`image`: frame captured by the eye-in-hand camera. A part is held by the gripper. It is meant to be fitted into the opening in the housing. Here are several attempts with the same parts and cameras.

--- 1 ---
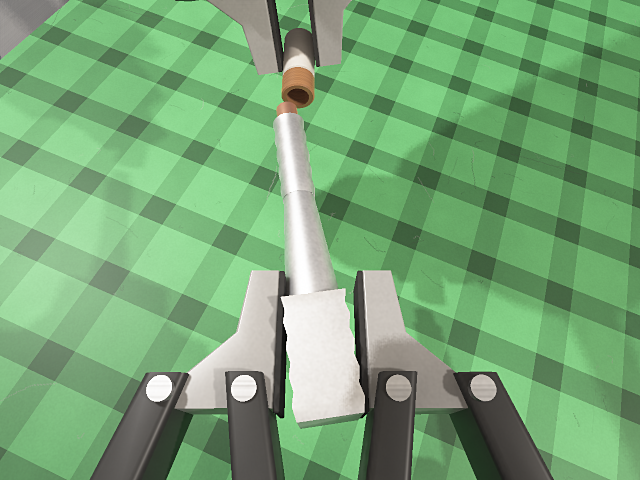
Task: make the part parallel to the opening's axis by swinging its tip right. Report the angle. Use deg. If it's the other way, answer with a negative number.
7.8

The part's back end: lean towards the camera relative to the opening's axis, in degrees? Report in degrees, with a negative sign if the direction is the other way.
1.4
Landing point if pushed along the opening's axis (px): (286, 98)
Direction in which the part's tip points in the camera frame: [-0.14, -0.87, 0.46]

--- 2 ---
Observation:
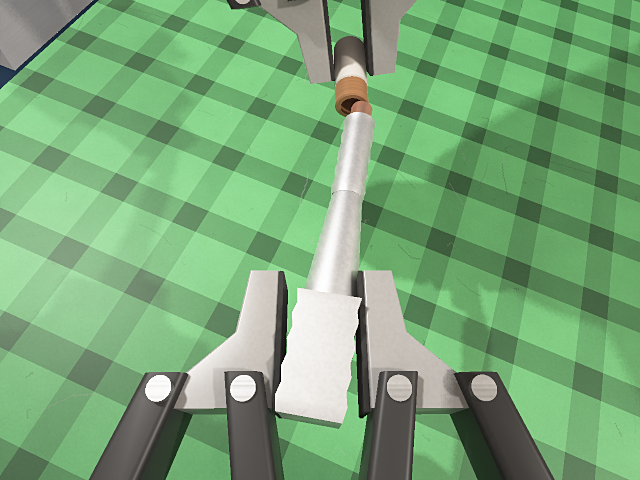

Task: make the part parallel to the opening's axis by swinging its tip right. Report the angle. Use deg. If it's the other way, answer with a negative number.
-9.7

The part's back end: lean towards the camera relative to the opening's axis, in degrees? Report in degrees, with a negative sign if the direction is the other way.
1.3
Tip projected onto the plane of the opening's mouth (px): (361, 105)
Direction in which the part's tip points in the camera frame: [0.17, -0.88, 0.45]

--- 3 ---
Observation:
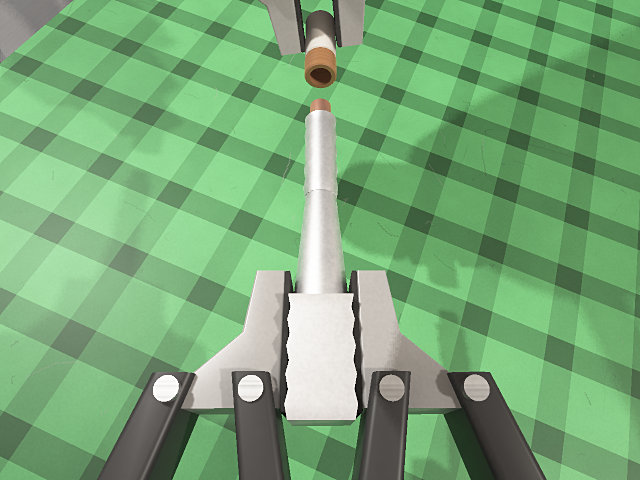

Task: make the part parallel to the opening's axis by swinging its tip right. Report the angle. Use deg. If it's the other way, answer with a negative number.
0.0

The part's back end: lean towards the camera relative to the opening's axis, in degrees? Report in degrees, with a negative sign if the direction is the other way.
0.0
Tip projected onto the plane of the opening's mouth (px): (320, 76)
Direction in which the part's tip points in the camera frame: [0.00, -0.89, 0.46]

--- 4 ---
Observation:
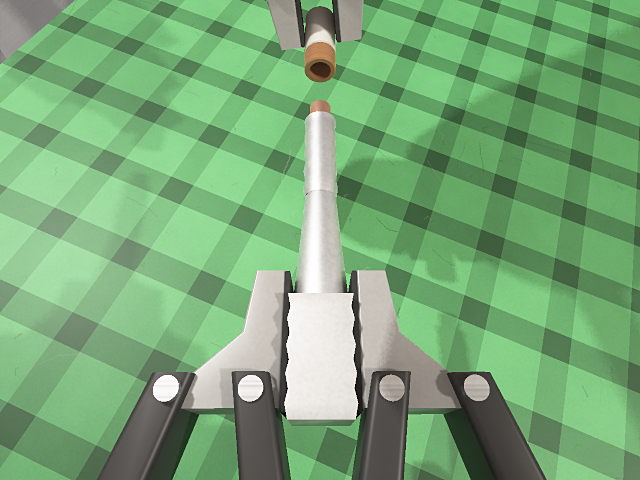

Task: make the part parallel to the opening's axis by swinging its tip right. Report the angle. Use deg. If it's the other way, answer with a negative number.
0.0

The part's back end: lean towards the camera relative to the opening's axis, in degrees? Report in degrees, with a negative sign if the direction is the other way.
0.4
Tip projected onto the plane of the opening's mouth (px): (320, 70)
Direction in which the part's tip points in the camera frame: [0.00, -0.88, 0.47]

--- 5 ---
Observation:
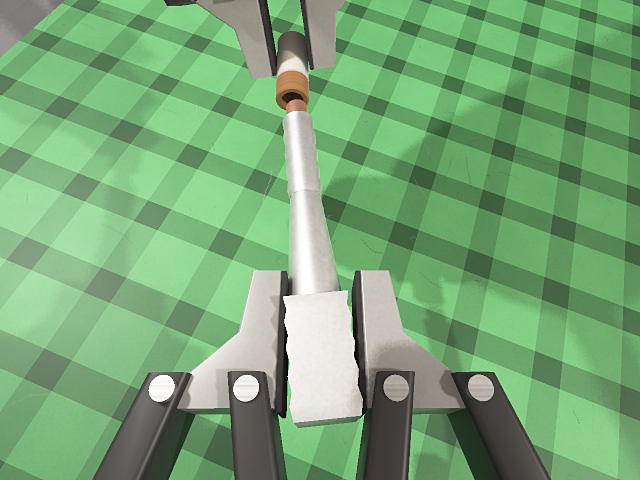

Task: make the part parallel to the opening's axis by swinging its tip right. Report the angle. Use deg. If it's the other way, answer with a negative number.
4.3

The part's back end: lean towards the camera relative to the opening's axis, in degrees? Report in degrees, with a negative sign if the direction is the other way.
0.3
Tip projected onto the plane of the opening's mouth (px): (296, 99)
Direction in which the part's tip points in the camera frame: [-0.10, -0.88, 0.46]
